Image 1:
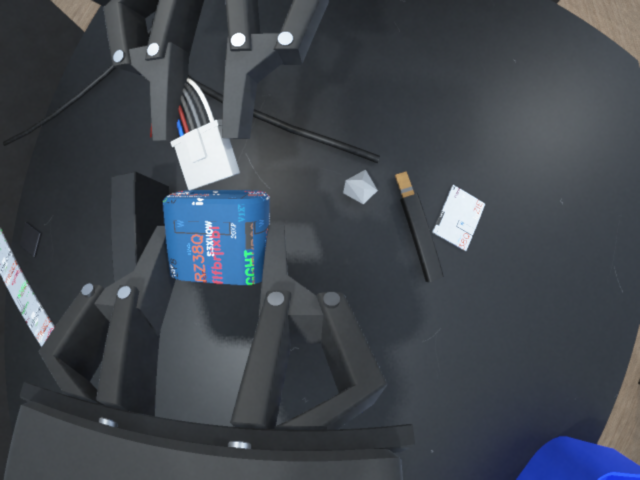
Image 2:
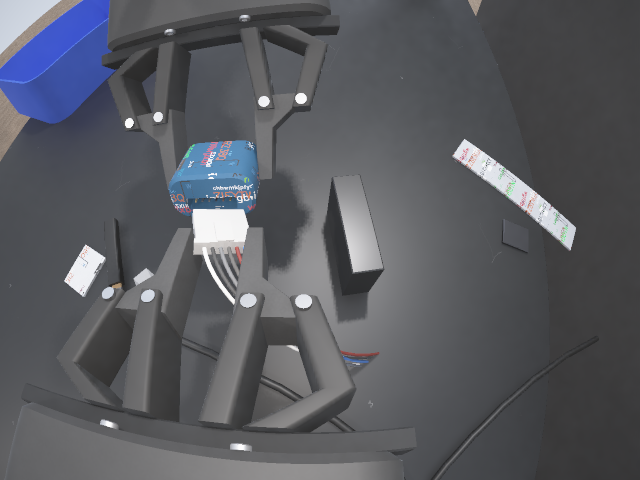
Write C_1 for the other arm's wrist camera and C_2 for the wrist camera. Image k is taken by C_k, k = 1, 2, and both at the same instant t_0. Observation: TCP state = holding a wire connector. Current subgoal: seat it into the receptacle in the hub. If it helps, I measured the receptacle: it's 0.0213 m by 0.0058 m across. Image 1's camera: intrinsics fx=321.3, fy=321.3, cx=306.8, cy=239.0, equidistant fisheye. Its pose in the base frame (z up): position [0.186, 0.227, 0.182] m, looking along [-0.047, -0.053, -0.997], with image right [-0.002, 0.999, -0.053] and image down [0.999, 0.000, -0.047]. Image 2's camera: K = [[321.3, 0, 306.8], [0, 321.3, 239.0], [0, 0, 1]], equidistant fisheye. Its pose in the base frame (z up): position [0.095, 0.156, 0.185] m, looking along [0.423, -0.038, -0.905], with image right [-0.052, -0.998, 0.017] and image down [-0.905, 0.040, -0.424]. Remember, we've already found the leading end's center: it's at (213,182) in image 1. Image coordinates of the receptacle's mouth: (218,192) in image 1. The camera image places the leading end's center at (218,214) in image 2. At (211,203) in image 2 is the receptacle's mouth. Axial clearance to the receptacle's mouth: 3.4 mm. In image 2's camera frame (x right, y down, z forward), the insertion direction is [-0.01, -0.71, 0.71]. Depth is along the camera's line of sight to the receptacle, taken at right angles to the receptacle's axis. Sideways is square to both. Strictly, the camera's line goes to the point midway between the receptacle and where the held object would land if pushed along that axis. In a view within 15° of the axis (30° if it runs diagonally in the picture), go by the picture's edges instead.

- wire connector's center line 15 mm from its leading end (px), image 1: (201,142)
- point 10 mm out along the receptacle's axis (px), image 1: (217,164)
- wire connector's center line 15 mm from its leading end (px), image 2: (222,239)
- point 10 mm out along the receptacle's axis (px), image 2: (206,219)
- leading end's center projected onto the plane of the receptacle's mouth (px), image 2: (219,208)
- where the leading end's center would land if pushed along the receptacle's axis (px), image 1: (213,191)
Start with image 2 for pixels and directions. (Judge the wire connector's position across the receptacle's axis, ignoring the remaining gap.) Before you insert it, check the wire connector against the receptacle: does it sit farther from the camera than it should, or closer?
Farther
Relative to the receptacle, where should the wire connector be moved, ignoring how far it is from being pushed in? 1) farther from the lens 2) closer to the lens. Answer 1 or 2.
2
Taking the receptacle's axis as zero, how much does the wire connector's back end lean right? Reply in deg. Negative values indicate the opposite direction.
16.4
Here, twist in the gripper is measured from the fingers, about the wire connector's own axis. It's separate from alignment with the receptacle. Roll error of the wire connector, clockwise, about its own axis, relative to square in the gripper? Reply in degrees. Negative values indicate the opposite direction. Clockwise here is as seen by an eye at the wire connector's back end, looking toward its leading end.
17.0
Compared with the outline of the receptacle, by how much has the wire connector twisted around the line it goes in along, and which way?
Clockwise, 16.9°.
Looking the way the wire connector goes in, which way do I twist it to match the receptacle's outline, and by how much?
Counterclockwise, 16.9°
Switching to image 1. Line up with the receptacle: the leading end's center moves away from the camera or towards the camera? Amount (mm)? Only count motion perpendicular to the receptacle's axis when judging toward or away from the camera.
towards, 3.8 mm
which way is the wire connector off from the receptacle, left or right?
left
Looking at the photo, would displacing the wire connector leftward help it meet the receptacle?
No
